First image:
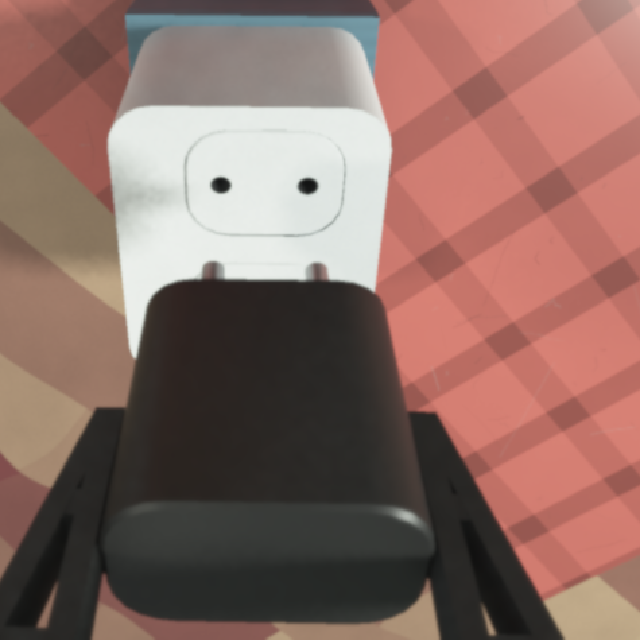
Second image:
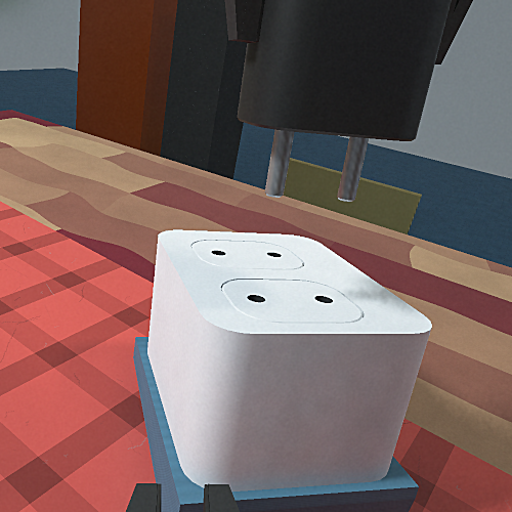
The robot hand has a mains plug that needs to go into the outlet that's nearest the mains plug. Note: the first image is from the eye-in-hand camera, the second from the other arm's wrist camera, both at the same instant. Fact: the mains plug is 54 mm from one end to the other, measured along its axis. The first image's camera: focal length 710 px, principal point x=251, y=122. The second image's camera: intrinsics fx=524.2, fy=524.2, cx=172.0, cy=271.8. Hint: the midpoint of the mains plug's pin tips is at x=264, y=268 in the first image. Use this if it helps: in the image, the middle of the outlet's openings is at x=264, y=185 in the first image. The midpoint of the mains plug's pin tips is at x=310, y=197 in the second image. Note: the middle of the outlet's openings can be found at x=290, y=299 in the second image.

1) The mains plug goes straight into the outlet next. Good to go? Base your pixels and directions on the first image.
Yes. It's lined up and straight, so push it straight in.

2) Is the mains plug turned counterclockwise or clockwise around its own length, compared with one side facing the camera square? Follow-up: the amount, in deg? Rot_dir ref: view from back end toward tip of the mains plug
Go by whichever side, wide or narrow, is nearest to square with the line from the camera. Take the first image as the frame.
Clockwise, 1°
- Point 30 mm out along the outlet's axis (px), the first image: x=264, y=279
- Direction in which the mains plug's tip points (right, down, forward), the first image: [0.01, -0.49, 0.87]
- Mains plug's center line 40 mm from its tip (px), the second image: x=345, y=16
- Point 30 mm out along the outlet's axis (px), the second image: x=312, y=185
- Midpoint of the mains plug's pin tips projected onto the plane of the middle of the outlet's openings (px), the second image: x=290, y=299
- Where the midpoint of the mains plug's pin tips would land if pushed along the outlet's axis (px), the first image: x=264, y=185
